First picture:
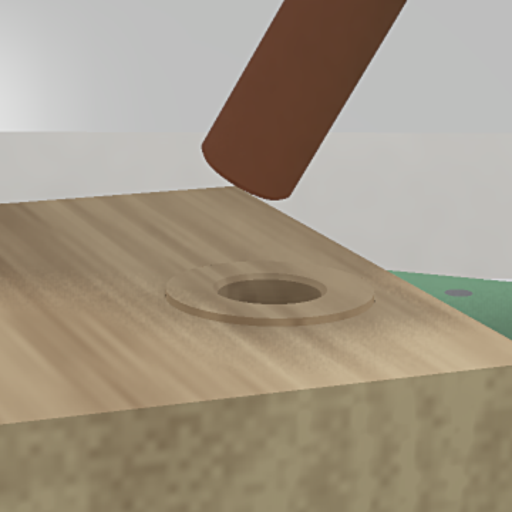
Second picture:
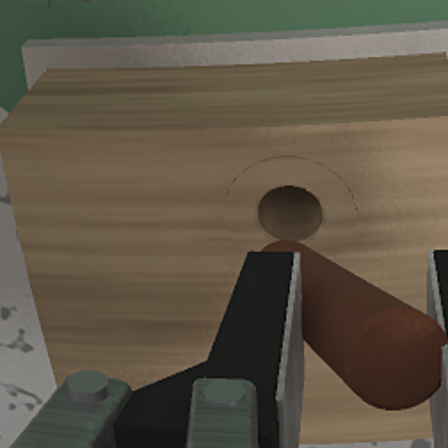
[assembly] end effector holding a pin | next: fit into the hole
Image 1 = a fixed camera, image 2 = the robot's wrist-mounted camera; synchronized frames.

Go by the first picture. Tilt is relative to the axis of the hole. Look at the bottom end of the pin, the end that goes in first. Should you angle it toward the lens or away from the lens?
toward
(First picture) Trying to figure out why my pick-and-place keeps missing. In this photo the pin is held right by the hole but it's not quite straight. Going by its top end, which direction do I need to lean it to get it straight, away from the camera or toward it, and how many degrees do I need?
Away from the camera, 6°
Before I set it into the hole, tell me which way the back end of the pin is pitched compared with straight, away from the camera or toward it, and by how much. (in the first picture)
Toward the camera by 6°
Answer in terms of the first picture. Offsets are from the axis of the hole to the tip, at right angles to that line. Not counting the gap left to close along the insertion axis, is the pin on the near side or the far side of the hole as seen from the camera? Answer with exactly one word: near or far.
near
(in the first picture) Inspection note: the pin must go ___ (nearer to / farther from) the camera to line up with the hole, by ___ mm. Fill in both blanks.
Farther from, 1 mm
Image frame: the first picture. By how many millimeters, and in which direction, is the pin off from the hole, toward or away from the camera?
1 mm toward the camera
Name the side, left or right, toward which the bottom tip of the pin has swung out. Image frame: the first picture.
left
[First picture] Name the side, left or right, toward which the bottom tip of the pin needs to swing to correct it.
right
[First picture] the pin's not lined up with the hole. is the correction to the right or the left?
to the right
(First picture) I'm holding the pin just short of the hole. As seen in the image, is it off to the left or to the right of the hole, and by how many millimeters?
To the left, 4 mm
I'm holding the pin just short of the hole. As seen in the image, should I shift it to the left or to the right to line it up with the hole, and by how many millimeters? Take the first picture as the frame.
To the right, 4 mm
